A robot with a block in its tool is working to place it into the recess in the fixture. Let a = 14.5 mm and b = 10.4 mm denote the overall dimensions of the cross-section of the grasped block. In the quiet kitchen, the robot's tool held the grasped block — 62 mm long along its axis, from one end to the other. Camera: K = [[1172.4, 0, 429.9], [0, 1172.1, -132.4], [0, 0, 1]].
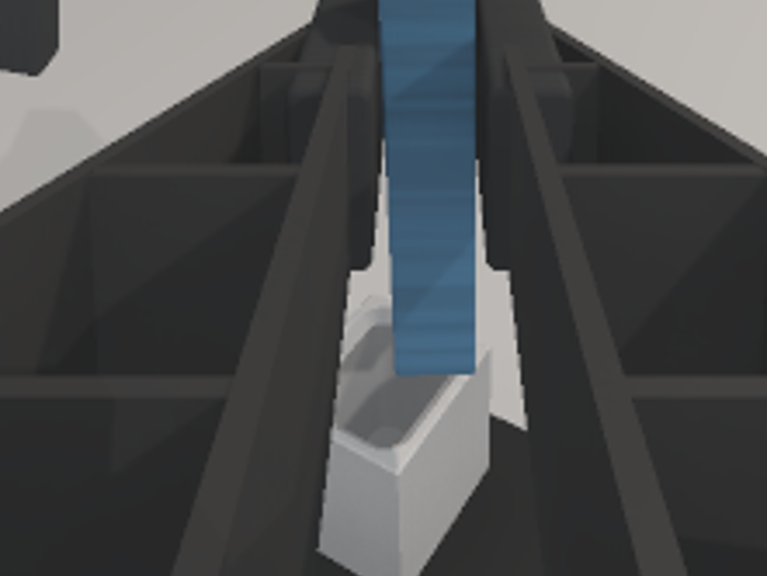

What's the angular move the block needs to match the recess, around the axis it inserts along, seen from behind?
31.7 degrees clockwise

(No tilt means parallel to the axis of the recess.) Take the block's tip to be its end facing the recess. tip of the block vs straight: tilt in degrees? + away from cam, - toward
+3.1°

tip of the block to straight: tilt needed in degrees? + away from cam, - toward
-3.1°

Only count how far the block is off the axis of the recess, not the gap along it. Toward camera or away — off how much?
2.3 mm toward the camera.

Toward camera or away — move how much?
2.3 mm away from the camera.
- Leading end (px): (434, 335)
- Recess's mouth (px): (384, 373)
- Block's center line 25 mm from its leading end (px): (431, 194)
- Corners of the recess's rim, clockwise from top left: (378, 310), (462, 350), (391, 445), (302, 398)
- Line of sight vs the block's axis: 40.7°
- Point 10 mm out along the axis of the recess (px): (382, 319)
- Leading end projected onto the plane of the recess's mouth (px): (435, 385)
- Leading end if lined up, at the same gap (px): (382, 323)
